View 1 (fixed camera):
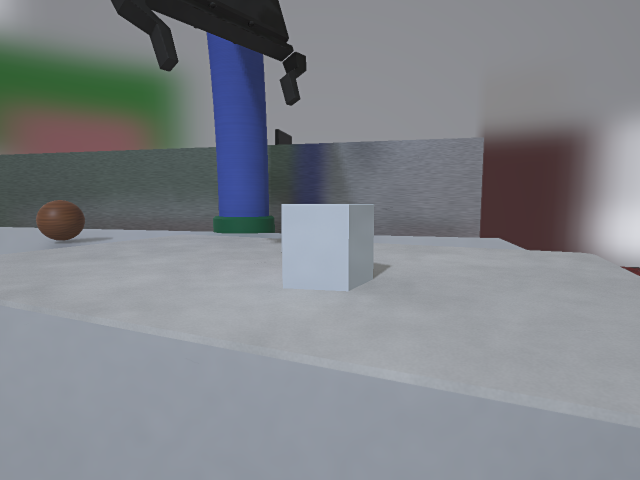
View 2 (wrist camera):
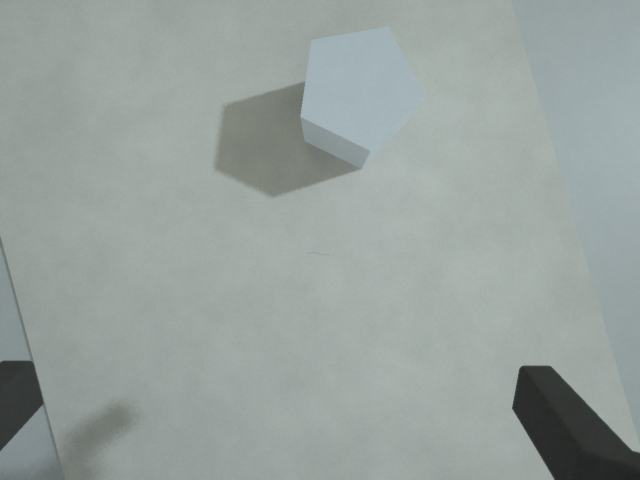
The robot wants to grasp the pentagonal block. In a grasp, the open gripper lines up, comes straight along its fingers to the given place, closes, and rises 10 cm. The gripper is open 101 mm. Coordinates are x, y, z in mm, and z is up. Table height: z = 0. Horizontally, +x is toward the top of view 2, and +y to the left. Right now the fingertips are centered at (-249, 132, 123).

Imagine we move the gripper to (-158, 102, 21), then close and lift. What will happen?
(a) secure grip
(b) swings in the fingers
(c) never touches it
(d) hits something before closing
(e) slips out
a

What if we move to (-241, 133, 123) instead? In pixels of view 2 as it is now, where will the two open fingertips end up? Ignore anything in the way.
(37, 345) and (514, 350)

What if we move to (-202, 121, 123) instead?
(91, 164) and (566, 167)

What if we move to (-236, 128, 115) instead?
(81, 318) and (517, 321)
